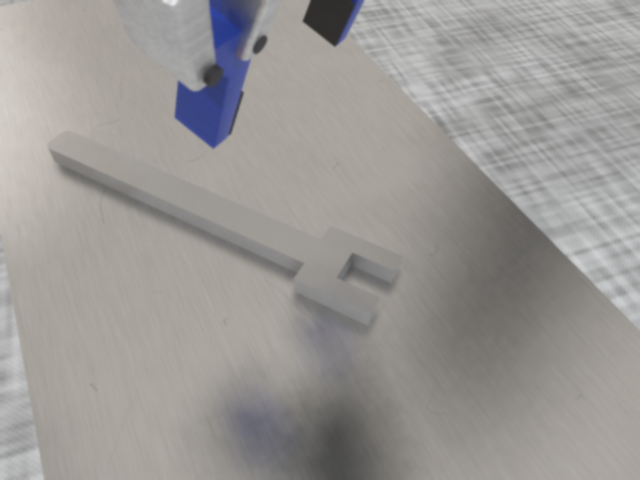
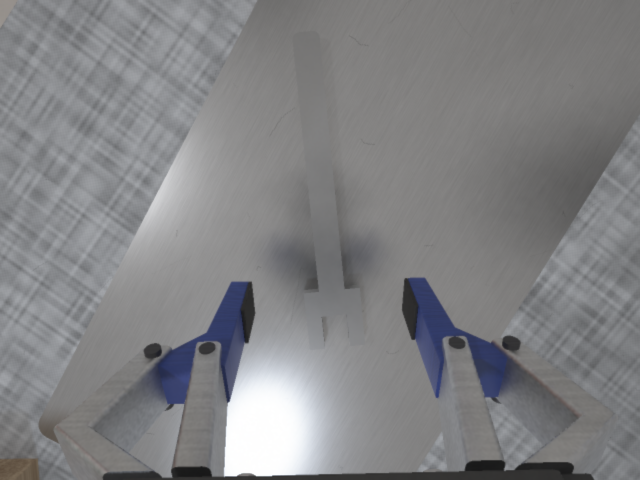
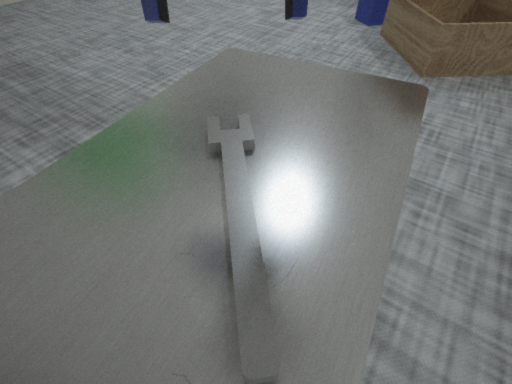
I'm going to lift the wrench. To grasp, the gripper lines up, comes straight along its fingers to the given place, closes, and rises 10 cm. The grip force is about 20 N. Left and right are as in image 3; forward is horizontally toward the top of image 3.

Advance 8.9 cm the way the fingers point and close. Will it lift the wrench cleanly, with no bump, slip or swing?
Yes
